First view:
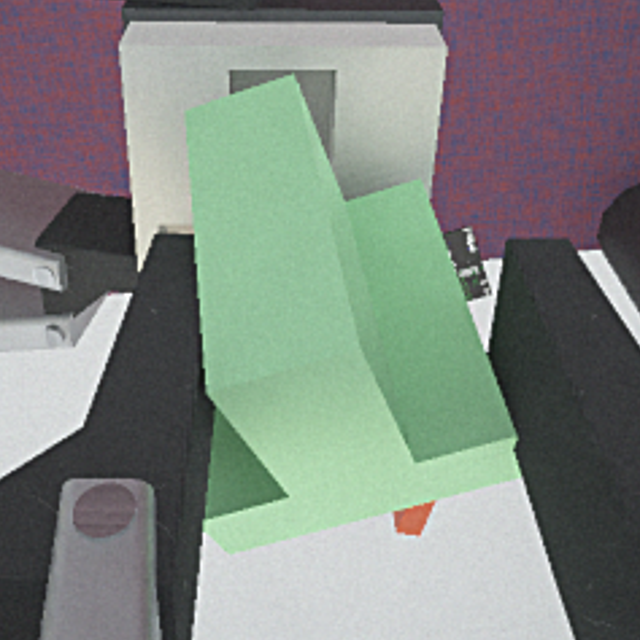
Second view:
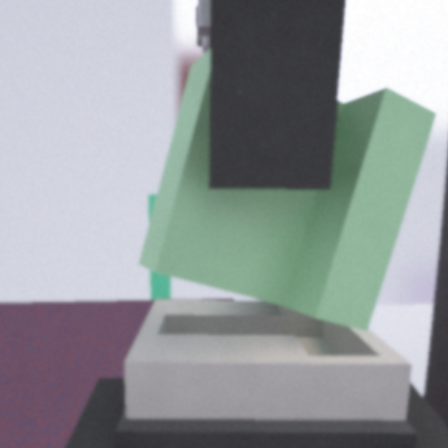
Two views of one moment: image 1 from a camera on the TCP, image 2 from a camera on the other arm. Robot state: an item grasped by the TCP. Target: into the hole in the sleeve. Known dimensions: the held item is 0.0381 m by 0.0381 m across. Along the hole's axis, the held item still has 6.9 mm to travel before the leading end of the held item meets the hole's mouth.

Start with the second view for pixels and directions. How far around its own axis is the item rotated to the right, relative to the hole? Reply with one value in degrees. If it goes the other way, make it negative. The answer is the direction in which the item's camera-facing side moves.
+19

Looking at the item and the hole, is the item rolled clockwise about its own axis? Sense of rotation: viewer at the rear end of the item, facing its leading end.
No

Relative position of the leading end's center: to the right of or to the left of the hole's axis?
Left

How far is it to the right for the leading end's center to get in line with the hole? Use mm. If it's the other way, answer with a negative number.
+4

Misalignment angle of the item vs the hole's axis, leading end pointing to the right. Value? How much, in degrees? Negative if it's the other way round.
-15

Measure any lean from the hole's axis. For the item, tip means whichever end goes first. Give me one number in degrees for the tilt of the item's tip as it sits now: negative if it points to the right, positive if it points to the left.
+15°

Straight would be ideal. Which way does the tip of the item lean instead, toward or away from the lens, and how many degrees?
Toward the lens, 9°

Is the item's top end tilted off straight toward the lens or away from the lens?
Away from the lens, 9 degrees.

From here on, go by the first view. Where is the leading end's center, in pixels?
(283, 185)

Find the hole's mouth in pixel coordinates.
(281, 186)

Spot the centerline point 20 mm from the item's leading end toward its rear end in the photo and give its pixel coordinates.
(305, 300)

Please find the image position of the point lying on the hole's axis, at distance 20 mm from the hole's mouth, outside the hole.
(282, 265)

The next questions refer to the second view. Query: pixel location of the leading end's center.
(234, 291)

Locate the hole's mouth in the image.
(254, 324)

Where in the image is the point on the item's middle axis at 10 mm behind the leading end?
(248, 244)

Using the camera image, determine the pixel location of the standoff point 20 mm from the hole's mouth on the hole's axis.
(257, 227)

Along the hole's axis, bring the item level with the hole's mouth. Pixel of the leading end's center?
(234, 324)

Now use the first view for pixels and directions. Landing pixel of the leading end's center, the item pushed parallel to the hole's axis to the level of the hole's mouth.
(282, 162)

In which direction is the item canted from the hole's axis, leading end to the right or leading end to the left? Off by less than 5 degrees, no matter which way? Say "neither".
Left
